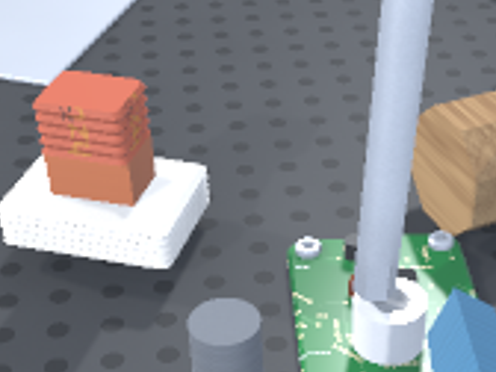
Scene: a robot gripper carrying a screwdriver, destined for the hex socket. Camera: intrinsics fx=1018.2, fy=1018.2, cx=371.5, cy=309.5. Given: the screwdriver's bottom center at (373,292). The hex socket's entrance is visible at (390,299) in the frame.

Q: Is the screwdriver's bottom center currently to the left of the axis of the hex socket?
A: Yes

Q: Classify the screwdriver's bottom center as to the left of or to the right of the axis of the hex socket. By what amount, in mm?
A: 4 mm left
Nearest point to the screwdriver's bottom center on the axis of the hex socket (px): (391,291)
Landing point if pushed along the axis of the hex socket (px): (373,300)

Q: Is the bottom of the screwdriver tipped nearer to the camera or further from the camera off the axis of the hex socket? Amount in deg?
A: 5 degrees nearer

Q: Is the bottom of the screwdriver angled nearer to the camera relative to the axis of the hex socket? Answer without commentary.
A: Yes

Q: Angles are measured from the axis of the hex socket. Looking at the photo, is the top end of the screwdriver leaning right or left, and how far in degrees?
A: Right, 3°
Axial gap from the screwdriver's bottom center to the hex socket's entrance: 2 mm
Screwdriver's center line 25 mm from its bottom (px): (384,197)
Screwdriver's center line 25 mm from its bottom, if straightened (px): (377,202)
